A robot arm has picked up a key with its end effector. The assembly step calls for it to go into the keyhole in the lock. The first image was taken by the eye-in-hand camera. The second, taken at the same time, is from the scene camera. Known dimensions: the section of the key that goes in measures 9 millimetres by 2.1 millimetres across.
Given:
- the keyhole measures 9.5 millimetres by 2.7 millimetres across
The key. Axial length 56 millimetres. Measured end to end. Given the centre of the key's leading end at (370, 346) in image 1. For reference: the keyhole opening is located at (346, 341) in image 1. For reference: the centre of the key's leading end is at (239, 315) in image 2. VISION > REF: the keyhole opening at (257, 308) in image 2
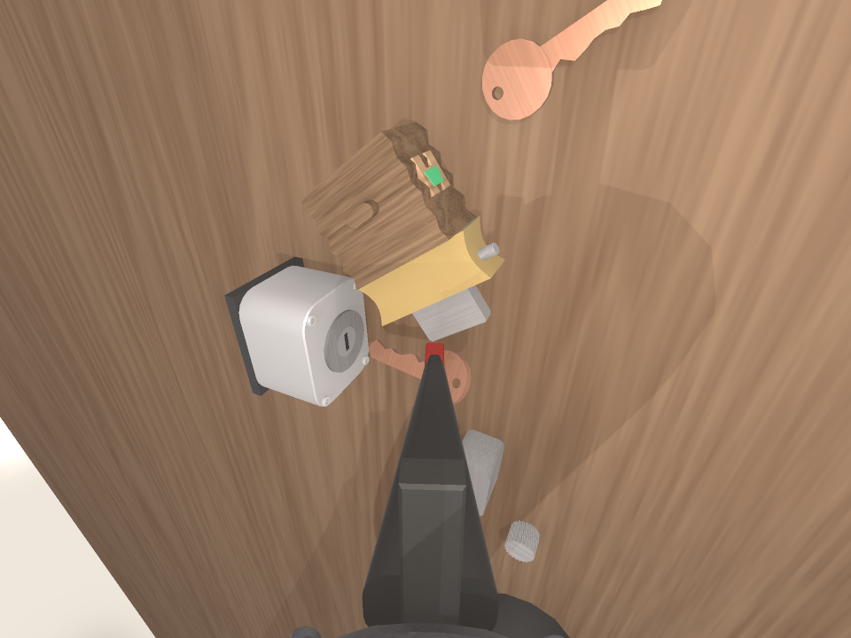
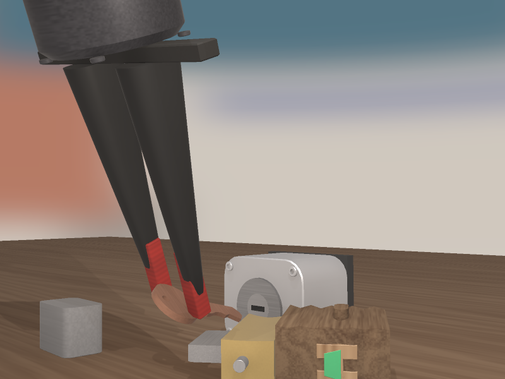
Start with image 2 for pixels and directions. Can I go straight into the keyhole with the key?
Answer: No. Swing the key's back end 13° toward the bottom of the picture and 8° to the far side, pivoting on its tip. Turn it 36° counterclockwise, as seen from its back end. Shift the key 1.9 mm toward the top of the picture and 1.2 mm to the near side. Then slide it straight in.
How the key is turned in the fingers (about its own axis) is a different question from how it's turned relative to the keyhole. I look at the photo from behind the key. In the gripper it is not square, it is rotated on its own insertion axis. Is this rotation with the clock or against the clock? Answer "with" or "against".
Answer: with
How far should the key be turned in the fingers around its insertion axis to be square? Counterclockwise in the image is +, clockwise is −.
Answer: 27°
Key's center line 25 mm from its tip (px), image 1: (409, 363)
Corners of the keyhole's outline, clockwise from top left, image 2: (251, 304), (264, 306), (264, 312), (251, 310)
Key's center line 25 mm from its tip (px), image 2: (205, 309)
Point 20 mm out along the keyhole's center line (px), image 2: (229, 313)
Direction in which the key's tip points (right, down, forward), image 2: [0.62, 0.27, 0.74]
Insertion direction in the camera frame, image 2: [0.70, 0.01, 0.72]
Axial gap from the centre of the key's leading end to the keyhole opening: 12.3 mm
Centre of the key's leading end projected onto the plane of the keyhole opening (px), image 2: (256, 312)
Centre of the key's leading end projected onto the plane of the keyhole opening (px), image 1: (349, 340)
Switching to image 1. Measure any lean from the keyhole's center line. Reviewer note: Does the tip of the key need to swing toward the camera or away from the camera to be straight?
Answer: The tip needs to swing 14° toward the camera.
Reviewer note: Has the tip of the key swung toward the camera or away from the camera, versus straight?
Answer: The tip has swung 14° away from the camera.
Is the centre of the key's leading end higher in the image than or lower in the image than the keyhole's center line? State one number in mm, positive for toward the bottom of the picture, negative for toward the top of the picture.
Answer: -0.8
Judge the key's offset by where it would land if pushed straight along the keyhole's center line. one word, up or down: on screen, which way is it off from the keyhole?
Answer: up
